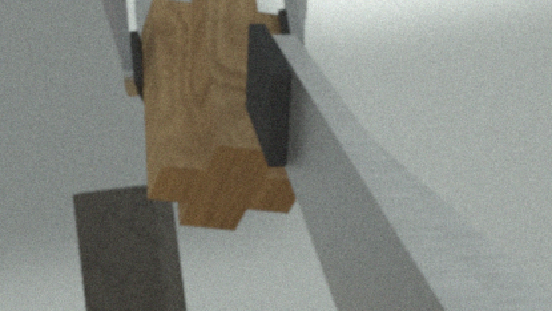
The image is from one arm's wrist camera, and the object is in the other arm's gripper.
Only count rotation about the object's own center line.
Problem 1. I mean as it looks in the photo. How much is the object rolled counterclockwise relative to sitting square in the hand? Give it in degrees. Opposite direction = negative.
-23
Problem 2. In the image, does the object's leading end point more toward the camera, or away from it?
toward
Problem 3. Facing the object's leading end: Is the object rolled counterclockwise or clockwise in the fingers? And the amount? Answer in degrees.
23° clockwise
